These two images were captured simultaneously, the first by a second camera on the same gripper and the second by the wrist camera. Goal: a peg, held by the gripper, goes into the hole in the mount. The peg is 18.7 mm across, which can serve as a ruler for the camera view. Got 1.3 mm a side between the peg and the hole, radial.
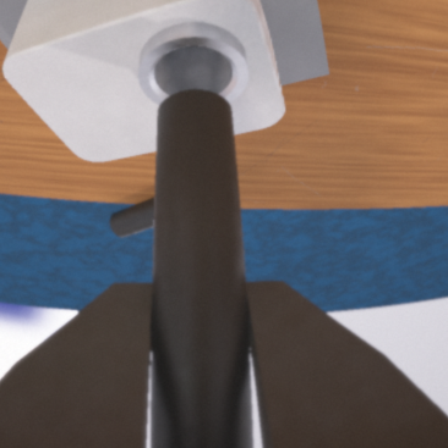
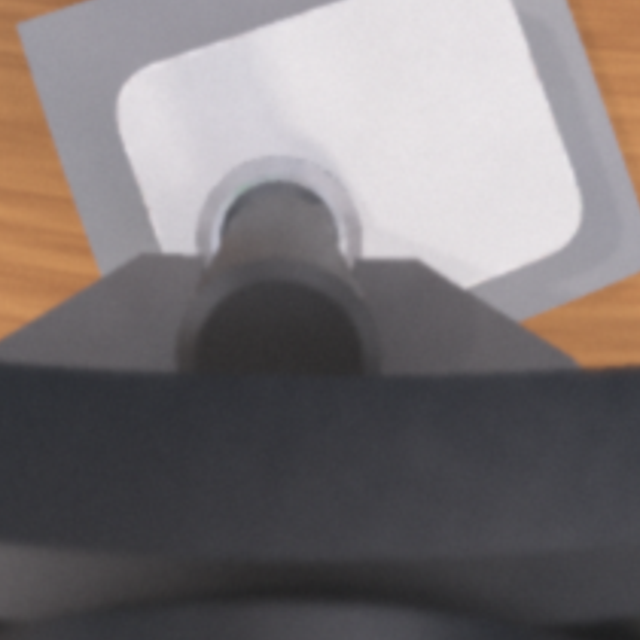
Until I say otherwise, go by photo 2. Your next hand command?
It's lined up and straight, so push it straight in.
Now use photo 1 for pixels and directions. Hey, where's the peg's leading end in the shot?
[194, 108]
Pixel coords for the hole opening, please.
[193, 78]
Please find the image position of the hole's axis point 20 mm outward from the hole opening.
[195, 139]
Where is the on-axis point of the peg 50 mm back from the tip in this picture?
[199, 308]
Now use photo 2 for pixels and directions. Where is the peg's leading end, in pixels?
[279, 249]
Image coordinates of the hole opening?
[279, 240]
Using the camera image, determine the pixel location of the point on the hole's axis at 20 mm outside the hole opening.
[279, 257]
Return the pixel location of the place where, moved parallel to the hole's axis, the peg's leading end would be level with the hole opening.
[279, 240]
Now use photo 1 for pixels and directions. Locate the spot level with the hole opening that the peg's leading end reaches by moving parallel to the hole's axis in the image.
[193, 78]
